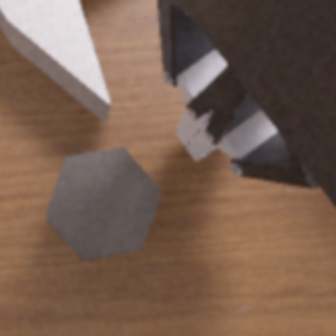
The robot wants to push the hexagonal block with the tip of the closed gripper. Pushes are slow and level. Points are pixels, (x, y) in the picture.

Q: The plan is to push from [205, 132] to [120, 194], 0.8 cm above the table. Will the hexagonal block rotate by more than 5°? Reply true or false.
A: false

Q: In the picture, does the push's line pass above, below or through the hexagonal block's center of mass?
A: Through it

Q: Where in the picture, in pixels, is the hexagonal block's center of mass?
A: [102, 206]
